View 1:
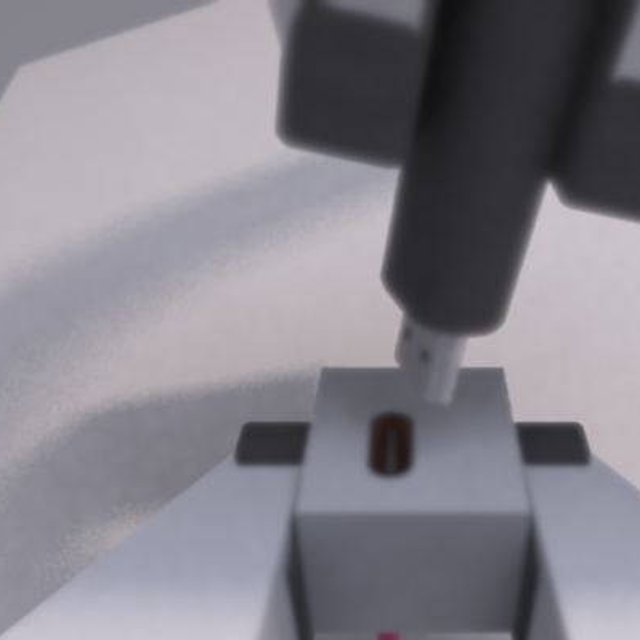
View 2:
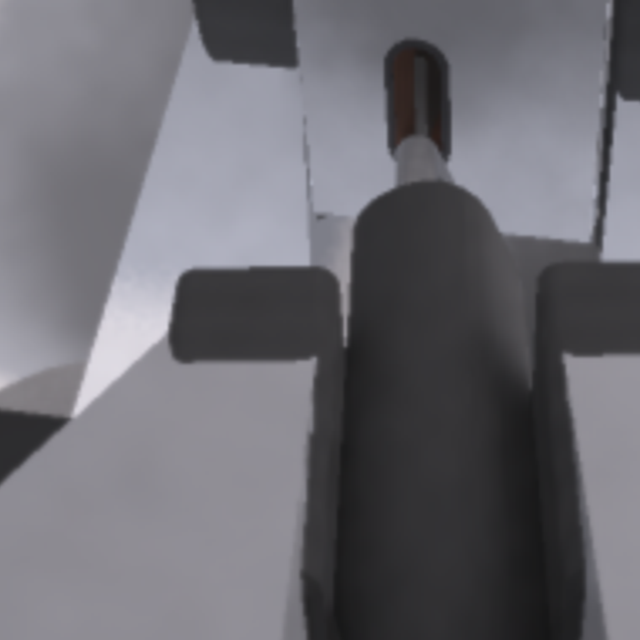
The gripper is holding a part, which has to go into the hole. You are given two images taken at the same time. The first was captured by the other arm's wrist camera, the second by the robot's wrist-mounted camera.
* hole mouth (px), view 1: [391, 443]
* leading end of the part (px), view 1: [420, 379]
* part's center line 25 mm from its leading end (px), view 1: [504, 36]
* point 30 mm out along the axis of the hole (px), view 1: [381, 69]
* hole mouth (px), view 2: [418, 109]
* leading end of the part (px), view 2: [437, 189]
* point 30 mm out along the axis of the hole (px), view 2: [298, 439]
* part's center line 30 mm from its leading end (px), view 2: [443, 557]
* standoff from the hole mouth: 0.73 cm
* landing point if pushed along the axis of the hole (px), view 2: [459, 122]
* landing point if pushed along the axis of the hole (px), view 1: [420, 447]

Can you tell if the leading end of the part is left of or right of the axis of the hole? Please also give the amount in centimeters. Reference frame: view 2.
right, 0.27 cm

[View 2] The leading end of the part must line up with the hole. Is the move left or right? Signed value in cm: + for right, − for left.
-0.27

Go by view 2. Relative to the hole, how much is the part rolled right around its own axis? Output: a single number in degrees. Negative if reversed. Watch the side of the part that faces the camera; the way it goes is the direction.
-23

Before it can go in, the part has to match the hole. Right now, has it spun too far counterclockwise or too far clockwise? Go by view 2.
counterclockwise

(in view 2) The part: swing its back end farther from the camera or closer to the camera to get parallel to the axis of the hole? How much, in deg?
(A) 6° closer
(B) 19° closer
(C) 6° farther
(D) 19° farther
C

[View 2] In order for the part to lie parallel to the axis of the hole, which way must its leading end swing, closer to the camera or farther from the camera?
closer

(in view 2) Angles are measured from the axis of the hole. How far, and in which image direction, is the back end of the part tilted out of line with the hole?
11° to the right

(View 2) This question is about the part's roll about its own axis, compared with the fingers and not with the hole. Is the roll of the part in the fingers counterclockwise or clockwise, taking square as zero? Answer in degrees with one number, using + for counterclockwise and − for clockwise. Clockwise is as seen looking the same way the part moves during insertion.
23

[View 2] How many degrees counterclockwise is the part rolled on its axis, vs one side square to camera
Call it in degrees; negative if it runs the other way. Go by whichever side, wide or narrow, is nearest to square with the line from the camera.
23
